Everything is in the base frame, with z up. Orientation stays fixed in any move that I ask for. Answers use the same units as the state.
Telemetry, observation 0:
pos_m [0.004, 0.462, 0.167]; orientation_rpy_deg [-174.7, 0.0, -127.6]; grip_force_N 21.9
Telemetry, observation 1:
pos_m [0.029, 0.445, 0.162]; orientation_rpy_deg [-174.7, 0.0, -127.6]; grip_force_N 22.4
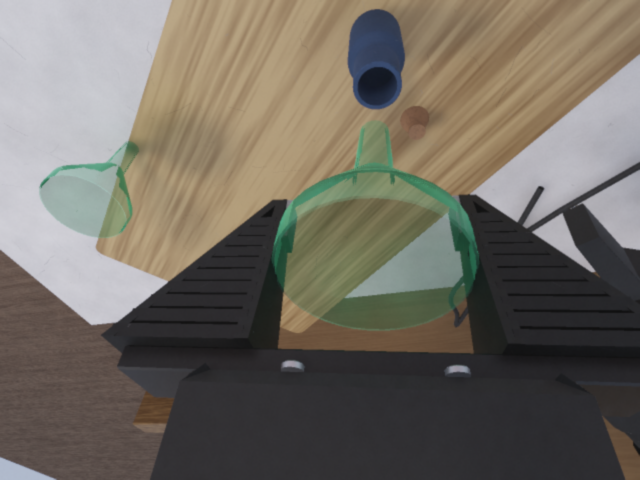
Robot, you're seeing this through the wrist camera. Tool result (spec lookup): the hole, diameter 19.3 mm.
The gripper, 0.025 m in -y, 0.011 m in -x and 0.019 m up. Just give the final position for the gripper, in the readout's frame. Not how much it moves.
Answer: [0.018, 0.420, 0.181]
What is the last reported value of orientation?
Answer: [-174.7, 0.0, -127.6]
